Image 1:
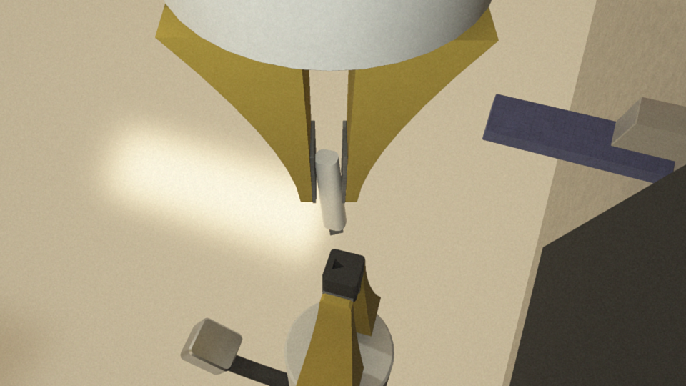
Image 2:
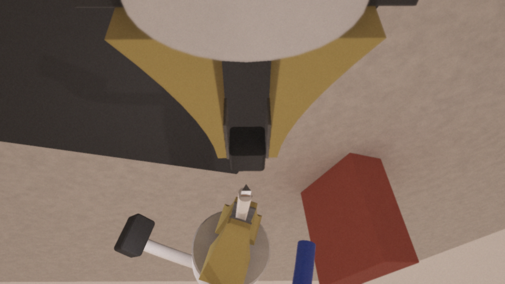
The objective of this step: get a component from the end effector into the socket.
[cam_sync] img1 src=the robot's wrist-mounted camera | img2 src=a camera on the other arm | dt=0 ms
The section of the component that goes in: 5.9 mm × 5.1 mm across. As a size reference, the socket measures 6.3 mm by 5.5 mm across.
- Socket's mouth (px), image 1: (337, 265)
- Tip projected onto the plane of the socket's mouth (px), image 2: (245, 164)

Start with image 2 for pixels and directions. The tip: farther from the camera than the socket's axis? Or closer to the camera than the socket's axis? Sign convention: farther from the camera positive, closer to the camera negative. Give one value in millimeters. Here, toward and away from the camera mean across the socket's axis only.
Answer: -0.7

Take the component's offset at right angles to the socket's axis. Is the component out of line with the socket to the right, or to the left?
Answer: left
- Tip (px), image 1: (335, 231)
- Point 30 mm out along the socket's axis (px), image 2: (247, 187)
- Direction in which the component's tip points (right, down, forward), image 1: [0.05, 0.57, 0.82]
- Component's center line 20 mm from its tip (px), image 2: (243, 203)
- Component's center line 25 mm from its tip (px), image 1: (331, 198)

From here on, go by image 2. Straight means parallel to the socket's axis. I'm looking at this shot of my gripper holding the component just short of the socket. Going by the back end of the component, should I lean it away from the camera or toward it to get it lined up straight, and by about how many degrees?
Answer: Away from the camera, 3°

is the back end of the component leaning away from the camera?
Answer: no
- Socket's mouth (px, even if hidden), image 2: (247, 162)
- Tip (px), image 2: (246, 188)
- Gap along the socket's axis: 29.7 mm
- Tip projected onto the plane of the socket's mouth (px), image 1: (334, 266)
